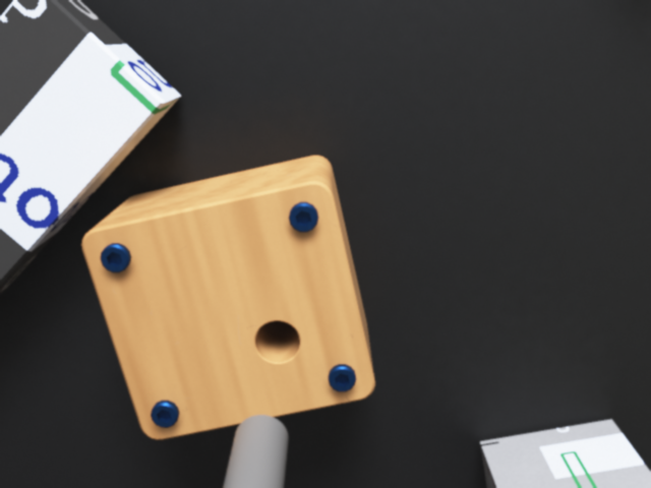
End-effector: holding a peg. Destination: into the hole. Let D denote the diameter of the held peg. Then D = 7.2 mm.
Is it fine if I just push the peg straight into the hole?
Yes. It's lined up and straight, so slide it straight in.
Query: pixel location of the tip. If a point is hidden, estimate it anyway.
(261, 438)
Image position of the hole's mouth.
(277, 342)
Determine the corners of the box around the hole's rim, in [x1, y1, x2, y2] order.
[255, 321, 299, 362]
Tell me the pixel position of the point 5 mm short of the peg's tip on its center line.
(258, 459)
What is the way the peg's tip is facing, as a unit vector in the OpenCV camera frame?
[0.00, -0.28, 0.96]
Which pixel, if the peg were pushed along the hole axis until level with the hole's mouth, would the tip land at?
(277, 342)
